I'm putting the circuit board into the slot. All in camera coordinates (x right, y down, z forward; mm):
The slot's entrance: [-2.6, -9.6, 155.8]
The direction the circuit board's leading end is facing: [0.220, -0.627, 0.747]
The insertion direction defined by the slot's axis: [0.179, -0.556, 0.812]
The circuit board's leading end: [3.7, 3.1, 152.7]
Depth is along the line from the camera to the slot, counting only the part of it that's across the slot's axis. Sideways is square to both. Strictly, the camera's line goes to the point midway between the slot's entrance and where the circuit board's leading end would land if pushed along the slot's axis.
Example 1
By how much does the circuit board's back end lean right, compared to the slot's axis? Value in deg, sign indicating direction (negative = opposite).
-1
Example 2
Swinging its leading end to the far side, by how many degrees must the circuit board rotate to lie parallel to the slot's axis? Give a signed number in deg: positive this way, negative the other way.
6
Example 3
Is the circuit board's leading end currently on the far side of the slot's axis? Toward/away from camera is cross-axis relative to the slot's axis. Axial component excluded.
Yes
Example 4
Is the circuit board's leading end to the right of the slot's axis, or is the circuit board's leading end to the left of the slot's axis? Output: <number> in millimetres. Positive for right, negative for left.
10
